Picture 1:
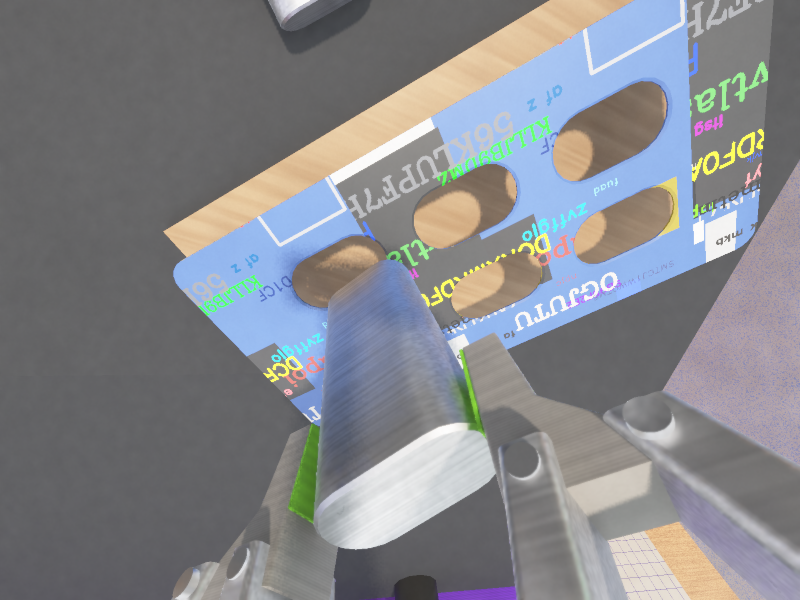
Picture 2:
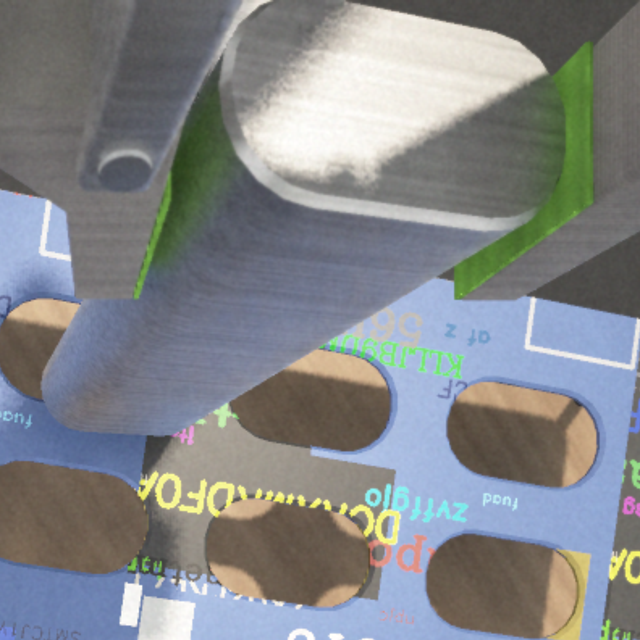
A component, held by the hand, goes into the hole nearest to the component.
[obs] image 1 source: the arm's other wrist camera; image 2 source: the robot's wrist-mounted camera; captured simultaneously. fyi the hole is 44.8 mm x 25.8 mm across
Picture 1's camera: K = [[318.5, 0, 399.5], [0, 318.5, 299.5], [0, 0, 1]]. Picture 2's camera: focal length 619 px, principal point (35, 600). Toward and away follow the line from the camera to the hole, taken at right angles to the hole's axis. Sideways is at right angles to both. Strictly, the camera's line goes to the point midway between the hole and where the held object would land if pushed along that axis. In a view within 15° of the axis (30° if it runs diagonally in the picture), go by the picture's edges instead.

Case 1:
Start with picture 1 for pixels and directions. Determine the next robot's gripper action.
Tilt the component's back end 4° left and 3° farther from the camera, pivoting on its tip. Roll it 8° clockwise, as seen from its back end. Shift the component 1.37 cm left and 0.39 cm closer to the camera. Then push it straight in.
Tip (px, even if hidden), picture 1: (369, 294)
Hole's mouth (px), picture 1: (339, 274)
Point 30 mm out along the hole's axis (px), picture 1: (332, 308)
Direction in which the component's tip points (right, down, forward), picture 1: [-0.17, -0.43, 0.89]
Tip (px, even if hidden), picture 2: (121, 392)
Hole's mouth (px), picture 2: (85, 354)
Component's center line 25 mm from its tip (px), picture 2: (161, 352)
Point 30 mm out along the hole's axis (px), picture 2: (110, 296)
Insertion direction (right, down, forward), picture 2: [-0.09, 0.00, 1.00]
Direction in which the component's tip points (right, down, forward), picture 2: [-0.18, -0.02, 0.98]
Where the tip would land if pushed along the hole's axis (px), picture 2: (113, 403)
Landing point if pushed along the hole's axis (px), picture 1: (369, 285)
